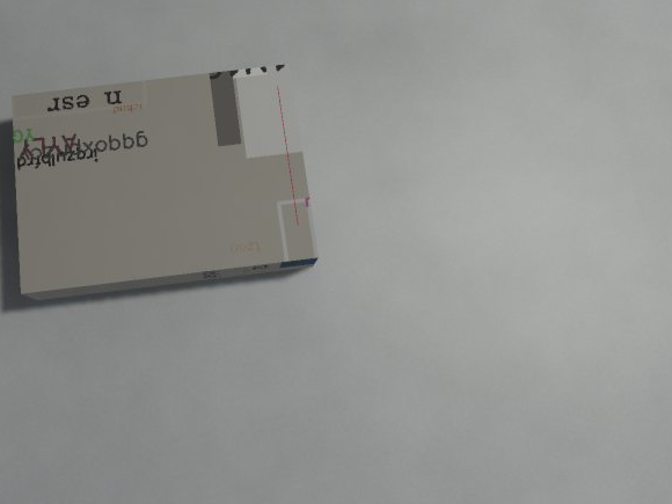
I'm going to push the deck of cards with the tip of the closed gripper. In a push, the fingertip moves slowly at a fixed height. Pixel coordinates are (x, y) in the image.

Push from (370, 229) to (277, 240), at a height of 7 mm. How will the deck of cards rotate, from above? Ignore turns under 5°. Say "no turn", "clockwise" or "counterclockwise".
clockwise
